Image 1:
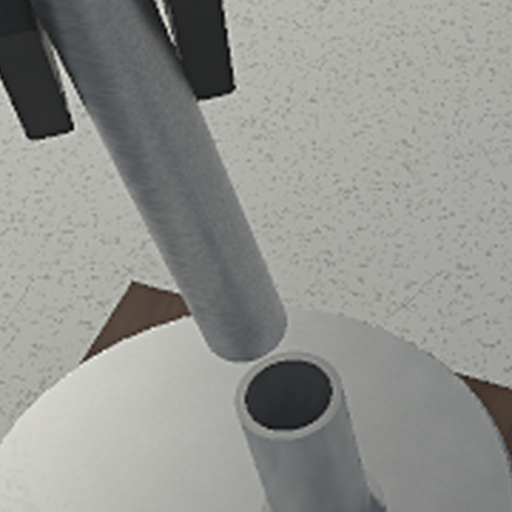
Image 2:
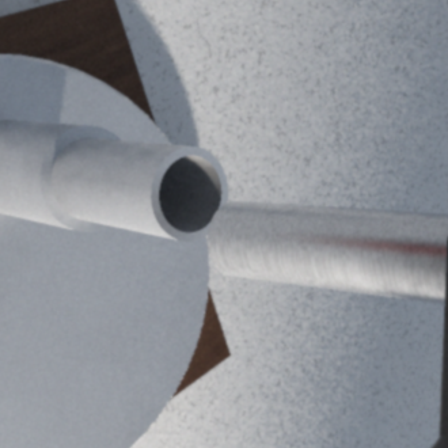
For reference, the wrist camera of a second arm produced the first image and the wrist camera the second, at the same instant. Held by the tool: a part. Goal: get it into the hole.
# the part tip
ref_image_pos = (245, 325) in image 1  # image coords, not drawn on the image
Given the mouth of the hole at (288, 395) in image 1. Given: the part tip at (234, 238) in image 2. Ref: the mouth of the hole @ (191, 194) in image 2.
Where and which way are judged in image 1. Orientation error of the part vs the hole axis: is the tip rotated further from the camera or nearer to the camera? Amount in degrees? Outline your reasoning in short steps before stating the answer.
If it were straight, the part would be seen about 41° from end-on
It's seen about 36° from end-on
Its rear end leans 41 - 36 = 5° nearer to the camera, so its tip points further from the camera
Final answer: 5° further
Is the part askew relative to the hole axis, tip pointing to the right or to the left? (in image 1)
Right
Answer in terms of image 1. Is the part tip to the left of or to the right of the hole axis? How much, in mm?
2.7 mm left
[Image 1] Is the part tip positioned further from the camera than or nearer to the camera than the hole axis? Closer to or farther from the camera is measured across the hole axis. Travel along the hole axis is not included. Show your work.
Image 1: tip at (245, 325), hole at (288, 395)
Image 2: tip at (234, 238), hole at (191, 194)
Let g be the gap along the axis, d the offset away from image 1's camera, and s the offset to the right in image 1
s ≈ -2.7 mm
In image 1 it looks 9.8 mm out along the axis: 0.62 g + 0.79 d + 0.01 s = 9.8
In image 2 it looks 6.8 mm out along the axis: 0.61 g - 0.27 d - 0.74 s = 6.8
Solving: g = 9.9 mm, d = 4.6 mm
Final answer: Further
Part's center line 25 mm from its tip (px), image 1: (189, 205)
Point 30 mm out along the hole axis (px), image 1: (241, 237)
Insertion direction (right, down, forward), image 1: [0.09, 0.48, 0.87]
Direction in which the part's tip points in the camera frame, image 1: [0.14, 0.38, 0.92]
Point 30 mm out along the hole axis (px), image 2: (340, 216)
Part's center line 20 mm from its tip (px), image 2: (349, 249)
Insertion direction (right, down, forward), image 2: [-0.76, -0.15, 0.63]
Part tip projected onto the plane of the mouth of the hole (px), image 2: (191, 230)
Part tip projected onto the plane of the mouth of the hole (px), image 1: (260, 373)
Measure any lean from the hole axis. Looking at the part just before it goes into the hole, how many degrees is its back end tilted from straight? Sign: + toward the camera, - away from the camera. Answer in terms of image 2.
-6°
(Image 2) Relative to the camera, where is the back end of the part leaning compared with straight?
Away from the camera
